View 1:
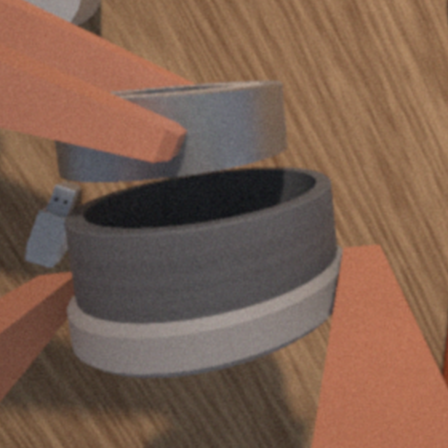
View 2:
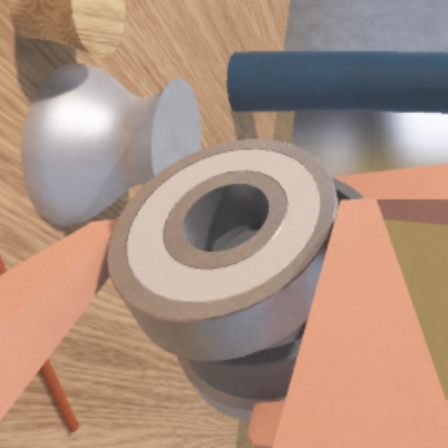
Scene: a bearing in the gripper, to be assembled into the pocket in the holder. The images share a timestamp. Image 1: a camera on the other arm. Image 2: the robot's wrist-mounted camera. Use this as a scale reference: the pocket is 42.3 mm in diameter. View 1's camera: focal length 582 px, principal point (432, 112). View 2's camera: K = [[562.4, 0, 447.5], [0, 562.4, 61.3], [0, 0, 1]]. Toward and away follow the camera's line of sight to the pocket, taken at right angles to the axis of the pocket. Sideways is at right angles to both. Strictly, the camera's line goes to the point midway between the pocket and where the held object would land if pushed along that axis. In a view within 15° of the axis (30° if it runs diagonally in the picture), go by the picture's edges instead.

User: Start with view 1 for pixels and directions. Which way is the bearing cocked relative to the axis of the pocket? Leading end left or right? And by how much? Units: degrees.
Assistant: 0 deg

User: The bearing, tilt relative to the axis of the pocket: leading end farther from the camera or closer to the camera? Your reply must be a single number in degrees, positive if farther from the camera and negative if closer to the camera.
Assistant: 0

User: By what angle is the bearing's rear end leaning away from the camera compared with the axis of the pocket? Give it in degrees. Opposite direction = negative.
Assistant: 0

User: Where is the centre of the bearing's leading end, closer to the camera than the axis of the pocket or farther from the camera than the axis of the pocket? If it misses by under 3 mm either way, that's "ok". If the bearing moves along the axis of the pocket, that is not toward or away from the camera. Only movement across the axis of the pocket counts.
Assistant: Farther

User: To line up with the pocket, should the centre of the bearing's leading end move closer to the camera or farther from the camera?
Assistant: Closer

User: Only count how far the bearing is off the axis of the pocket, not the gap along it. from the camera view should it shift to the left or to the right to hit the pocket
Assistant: to the right

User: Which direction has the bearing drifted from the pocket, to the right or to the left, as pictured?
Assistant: It has drifted to the left.
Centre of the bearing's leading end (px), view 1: (181, 157)
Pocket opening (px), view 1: (207, 193)
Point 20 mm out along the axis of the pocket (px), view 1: (195, 92)
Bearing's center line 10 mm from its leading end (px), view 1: (175, 108)
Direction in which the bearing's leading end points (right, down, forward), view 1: [0.06, 0.99, 0.11]
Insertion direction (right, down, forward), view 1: [0.07, 0.99, 0.12]
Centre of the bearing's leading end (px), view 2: (242, 257)
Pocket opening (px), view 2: (274, 253)
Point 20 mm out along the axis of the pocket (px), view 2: (255, 195)
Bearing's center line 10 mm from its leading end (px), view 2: (231, 227)
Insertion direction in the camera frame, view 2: [0.00, 0.79, 0.61]
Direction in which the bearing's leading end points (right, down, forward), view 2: [0.01, 0.79, 0.61]
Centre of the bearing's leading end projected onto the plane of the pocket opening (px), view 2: (250, 276)
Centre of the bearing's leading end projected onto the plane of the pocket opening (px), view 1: (185, 191)
